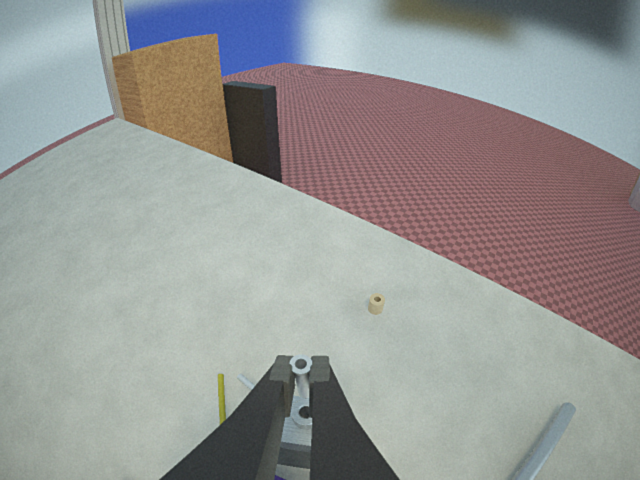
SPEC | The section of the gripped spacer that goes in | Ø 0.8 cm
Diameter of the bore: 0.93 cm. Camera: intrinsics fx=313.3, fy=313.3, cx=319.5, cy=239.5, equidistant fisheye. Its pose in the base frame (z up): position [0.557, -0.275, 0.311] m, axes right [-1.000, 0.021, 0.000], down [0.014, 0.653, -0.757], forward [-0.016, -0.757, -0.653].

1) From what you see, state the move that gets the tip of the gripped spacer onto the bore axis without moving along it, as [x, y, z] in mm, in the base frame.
[1.5, -2.3, 0.0]

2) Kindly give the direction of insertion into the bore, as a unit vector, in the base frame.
[0.00, 0.00, -1.00]

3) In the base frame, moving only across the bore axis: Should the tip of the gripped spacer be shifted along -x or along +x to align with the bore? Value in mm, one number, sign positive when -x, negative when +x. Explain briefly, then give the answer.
Move right ≈ -1.2 mm, along [-0.99, -0.11, 0.00]
Move to the far side ≈ 2.5 mm, along [0.11, -0.99, 0.00]
x: -1.2 × -0.99 + 2.5 × 0.11 = 1.5 mm
Answer: -1.5
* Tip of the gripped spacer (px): (305, 391)
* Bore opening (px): (305, 411)
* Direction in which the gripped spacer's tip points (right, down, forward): [0.02, 0.78, 0.63]
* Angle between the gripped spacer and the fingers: 51 degrees
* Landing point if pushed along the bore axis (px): (307, 414)
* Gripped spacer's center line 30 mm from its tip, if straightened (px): (302, 369)
